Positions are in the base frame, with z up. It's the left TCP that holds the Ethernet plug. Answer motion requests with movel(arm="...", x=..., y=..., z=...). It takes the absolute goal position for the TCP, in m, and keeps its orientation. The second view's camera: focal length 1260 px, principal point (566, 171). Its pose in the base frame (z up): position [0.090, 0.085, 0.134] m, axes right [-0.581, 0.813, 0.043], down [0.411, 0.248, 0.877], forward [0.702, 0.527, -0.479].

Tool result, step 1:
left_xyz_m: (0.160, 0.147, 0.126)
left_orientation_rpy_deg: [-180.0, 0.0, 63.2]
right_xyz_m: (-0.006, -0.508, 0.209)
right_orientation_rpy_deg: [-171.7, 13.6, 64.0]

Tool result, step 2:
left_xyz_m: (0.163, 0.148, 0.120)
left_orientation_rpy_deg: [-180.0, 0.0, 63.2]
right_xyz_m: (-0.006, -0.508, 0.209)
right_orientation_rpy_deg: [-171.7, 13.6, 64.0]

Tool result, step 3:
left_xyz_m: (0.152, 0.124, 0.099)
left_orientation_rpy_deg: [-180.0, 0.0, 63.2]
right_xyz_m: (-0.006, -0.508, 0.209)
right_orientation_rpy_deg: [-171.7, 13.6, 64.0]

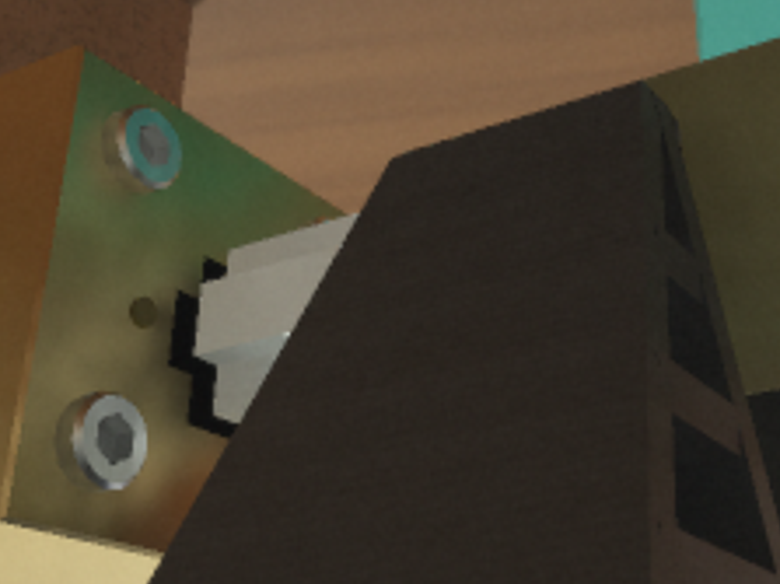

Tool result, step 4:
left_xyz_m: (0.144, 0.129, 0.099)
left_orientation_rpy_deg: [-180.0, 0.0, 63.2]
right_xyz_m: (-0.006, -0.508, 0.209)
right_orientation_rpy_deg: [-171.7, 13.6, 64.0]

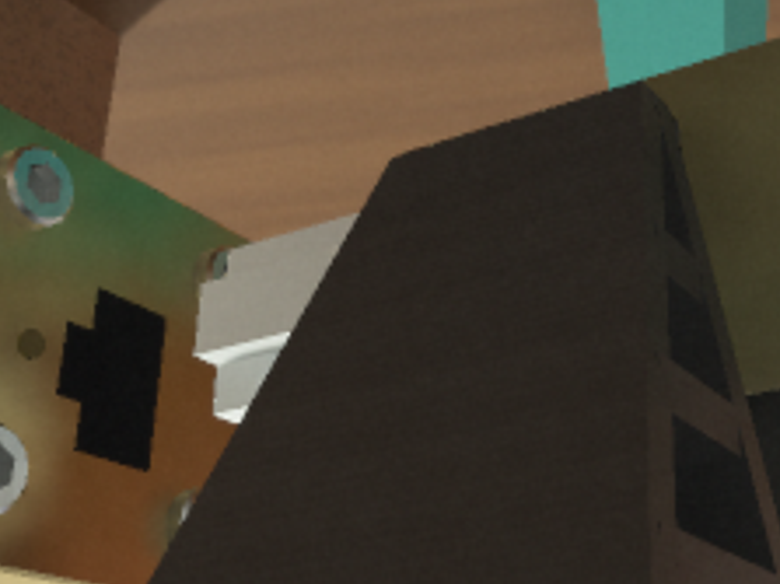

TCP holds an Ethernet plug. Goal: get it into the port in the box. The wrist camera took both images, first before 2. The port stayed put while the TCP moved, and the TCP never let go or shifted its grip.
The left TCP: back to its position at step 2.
movel(arm="left", x=0.163, y=0.148, z=0.120)
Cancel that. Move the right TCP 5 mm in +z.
movel(arm="right", x=-0.006, y=-0.508, z=0.214)
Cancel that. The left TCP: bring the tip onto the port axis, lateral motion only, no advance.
movel(arm="left", x=0.144, y=0.129, z=0.099)
